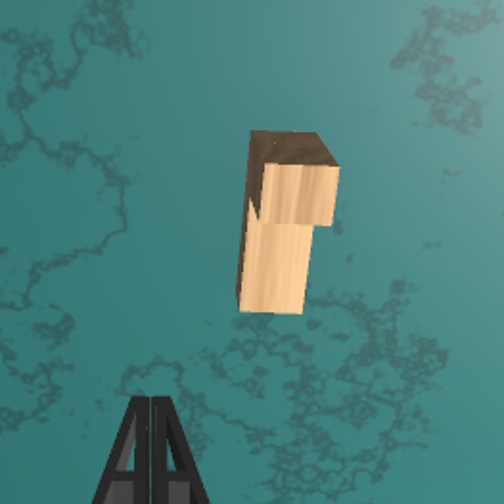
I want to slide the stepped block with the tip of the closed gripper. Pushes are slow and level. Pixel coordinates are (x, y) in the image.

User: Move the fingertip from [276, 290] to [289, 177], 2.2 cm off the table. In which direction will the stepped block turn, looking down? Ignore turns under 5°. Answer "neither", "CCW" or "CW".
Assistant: neither
